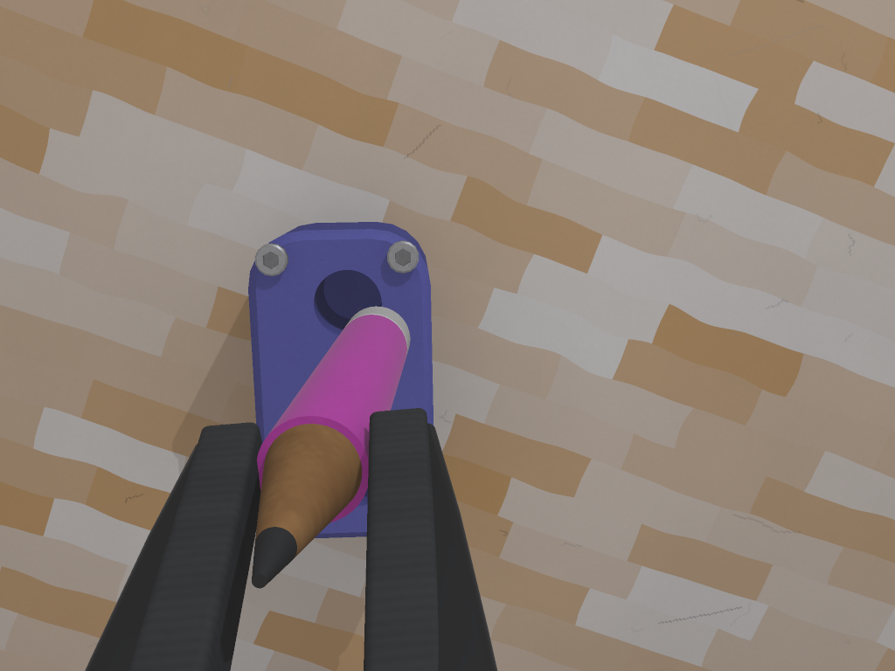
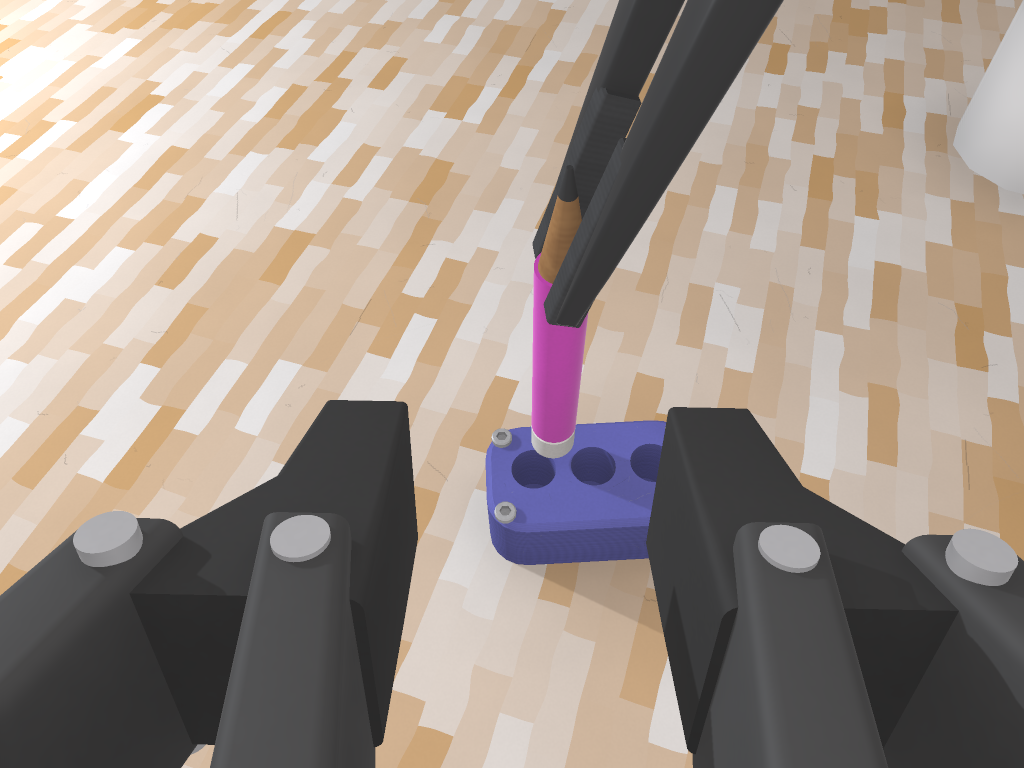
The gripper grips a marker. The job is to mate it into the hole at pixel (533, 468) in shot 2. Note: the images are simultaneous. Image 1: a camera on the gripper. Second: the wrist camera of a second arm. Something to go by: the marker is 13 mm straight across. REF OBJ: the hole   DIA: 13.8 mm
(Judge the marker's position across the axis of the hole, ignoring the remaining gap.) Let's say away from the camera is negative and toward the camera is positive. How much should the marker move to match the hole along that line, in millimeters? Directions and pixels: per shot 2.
+7 mm
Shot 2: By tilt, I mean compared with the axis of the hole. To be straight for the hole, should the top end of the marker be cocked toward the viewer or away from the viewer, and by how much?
Away from the viewer, 3°
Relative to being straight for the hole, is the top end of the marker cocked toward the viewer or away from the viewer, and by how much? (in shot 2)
Toward the viewer, 3°
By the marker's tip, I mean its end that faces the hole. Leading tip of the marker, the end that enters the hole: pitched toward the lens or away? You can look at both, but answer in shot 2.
Away
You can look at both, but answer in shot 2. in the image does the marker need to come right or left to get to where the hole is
left
